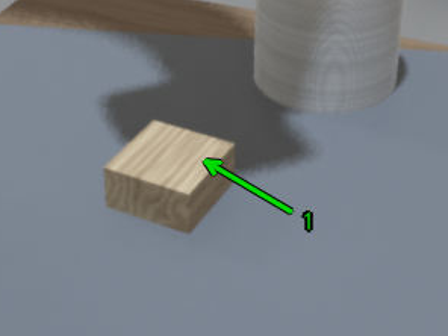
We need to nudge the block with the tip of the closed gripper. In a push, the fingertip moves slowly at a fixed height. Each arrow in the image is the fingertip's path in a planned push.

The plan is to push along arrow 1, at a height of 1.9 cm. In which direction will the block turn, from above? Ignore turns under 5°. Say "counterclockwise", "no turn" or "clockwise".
counterclockwise

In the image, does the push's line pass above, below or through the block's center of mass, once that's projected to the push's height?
Above it

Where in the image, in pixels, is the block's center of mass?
[170, 175]

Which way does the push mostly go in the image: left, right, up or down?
left

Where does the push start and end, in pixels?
From [290, 211] to [206, 161]
